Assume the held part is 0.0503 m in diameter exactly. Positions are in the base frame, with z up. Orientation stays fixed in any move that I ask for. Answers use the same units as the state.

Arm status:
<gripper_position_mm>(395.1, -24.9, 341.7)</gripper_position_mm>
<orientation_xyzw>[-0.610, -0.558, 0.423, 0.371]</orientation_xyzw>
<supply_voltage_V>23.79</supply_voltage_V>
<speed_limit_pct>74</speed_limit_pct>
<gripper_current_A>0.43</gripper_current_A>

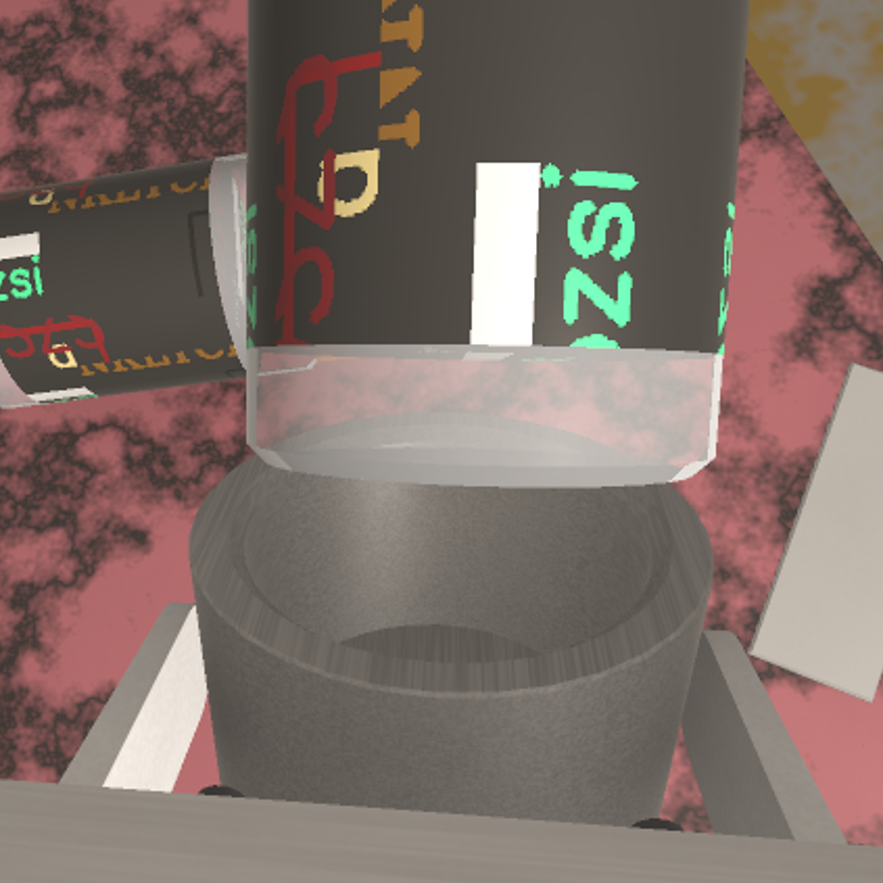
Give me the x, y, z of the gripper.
(395.1, -24.9, 341.7)
